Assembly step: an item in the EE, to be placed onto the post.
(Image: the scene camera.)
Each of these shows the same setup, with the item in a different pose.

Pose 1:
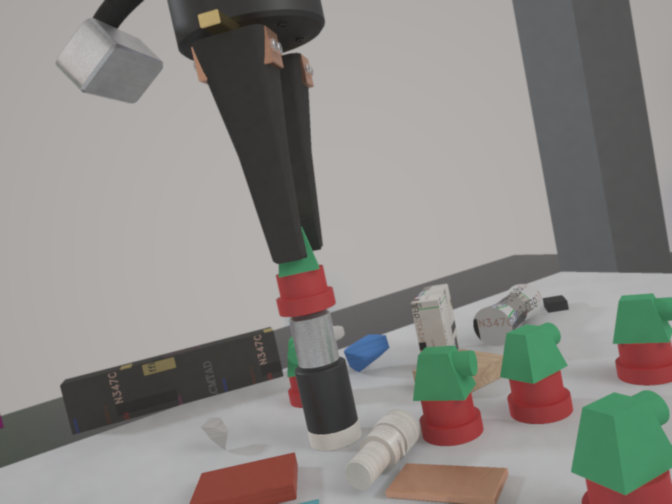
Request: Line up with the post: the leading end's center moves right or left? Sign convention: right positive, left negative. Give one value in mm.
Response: 0
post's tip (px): (308, 312)
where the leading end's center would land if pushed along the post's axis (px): (308, 312)
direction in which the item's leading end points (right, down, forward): [0.21, 0.97, 0.09]
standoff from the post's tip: 2 mm

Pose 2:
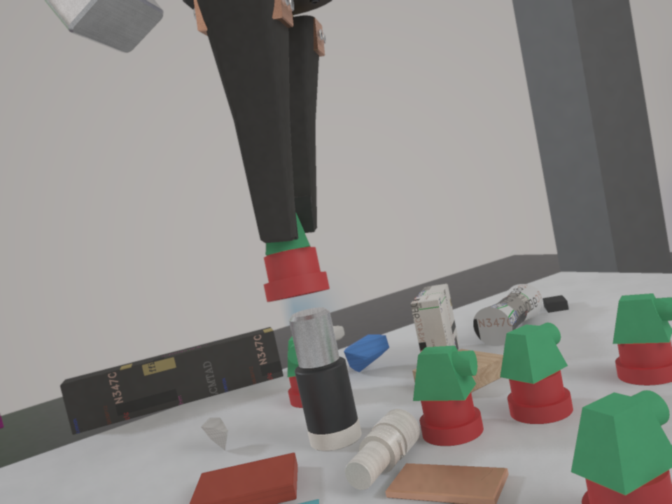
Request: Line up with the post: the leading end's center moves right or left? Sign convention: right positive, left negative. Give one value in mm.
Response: 3
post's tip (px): (308, 312)
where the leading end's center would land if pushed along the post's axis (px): (304, 324)
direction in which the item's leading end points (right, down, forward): [0.21, 0.97, -0.08]
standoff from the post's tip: 15 mm

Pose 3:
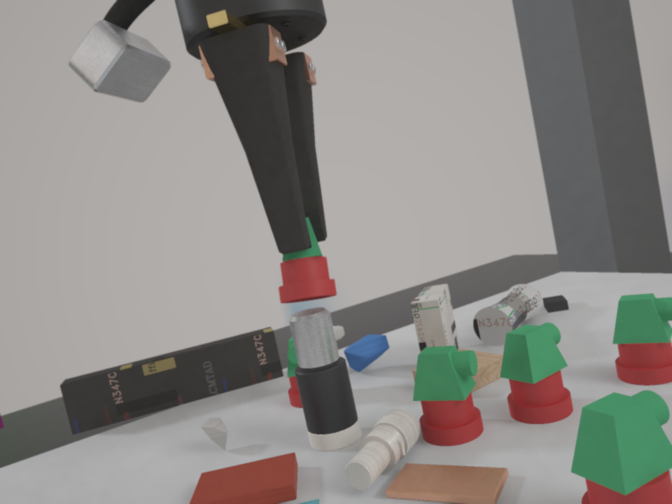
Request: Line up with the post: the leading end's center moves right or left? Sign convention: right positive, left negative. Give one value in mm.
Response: -2
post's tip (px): (308, 312)
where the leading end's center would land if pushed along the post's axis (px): (311, 309)
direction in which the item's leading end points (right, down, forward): [0.14, 0.98, -0.14]
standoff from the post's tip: 6 mm

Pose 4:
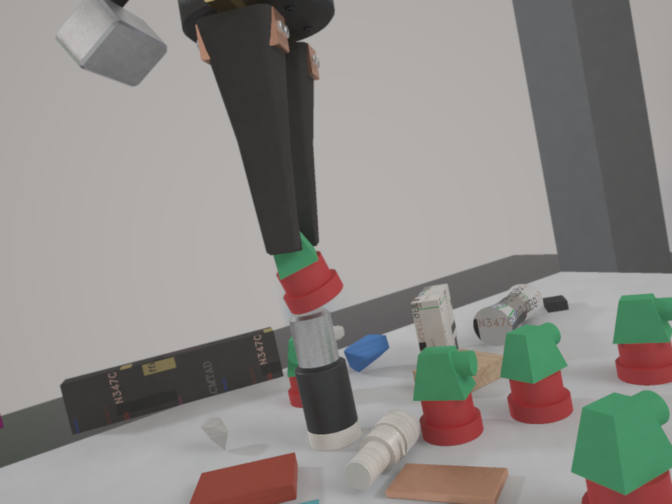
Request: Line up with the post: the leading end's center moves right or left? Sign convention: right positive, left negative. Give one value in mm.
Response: -6
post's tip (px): (308, 312)
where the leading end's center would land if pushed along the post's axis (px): (320, 311)
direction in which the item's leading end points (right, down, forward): [0.45, 0.86, 0.24]
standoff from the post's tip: 7 mm

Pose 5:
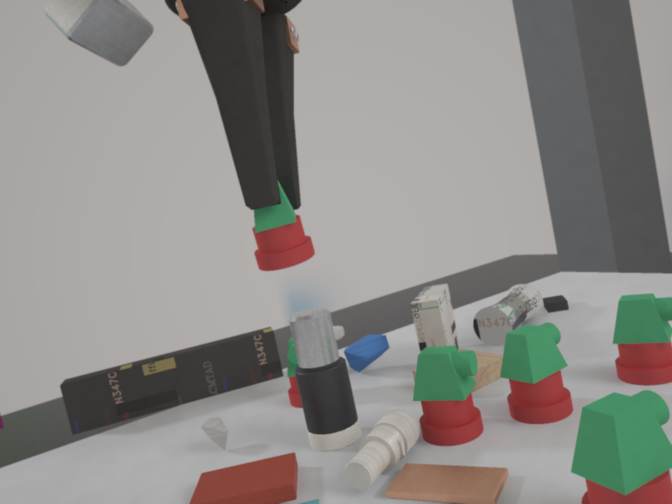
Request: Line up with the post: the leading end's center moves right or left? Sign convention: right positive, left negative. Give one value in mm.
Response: 5
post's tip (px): (308, 312)
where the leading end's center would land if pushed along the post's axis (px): (298, 314)
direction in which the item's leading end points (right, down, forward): [0.25, 0.94, 0.25]
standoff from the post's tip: 30 mm

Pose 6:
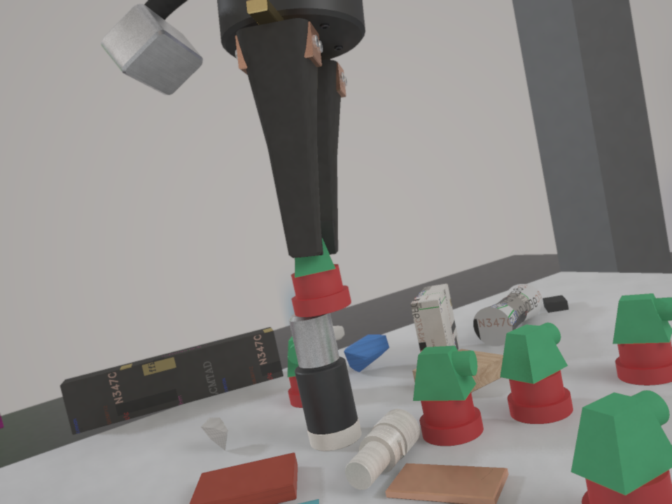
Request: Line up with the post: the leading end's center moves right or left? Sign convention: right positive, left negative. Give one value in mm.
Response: -8
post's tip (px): (308, 312)
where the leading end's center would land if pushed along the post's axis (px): (323, 309)
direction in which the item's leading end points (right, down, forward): [0.21, 0.97, 0.11]
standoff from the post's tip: 0 mm

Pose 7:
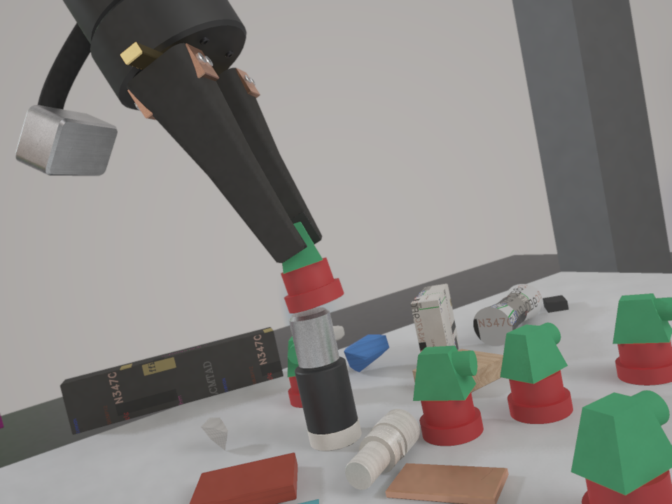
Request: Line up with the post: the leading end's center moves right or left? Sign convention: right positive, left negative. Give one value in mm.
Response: -6
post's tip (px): (308, 312)
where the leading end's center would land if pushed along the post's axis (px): (318, 310)
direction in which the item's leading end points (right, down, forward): [0.33, 0.94, 0.04]
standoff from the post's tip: 4 mm

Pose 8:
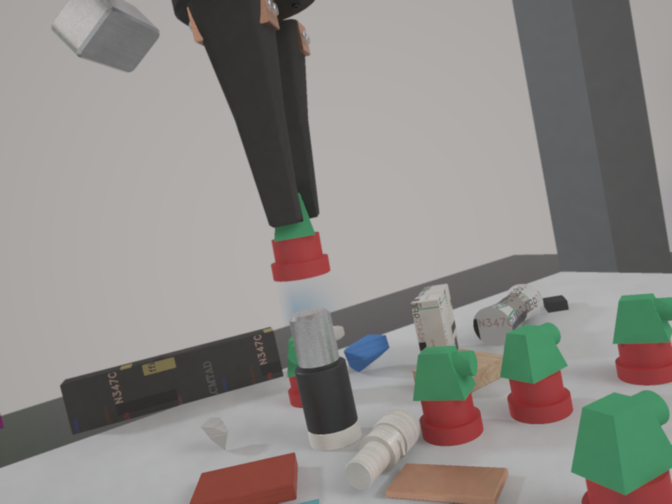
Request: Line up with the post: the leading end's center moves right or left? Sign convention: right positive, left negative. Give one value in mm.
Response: -1
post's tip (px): (308, 312)
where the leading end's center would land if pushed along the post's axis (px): (309, 311)
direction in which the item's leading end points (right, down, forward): [0.17, 0.98, 0.11]
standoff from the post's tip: 20 mm
